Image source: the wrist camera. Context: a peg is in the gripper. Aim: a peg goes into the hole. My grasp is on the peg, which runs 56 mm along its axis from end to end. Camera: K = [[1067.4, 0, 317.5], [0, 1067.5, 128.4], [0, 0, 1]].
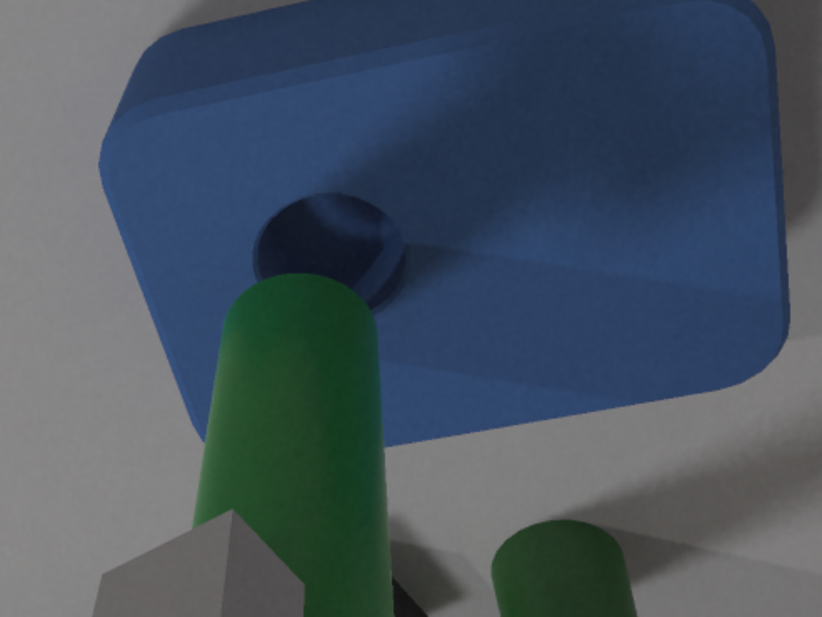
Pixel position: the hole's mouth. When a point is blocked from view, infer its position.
(331, 261)
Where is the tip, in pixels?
(300, 338)
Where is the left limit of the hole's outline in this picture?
(256, 259)
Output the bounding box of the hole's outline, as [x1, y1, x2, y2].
[257, 196, 405, 321]
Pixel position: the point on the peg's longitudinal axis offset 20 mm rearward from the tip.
(293, 462)
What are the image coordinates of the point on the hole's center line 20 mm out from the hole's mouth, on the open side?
(330, 365)
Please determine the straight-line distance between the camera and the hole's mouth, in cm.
13.2 cm
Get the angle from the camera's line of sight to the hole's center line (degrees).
33 degrees
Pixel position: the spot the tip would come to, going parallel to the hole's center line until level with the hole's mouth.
(302, 288)
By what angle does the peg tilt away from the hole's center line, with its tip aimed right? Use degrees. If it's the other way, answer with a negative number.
0
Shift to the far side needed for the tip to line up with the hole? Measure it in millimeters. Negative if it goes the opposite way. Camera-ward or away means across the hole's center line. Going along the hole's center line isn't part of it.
-4.2
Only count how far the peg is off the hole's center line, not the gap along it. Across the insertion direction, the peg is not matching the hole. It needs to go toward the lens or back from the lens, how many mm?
Toward the lens, 4.2 mm.
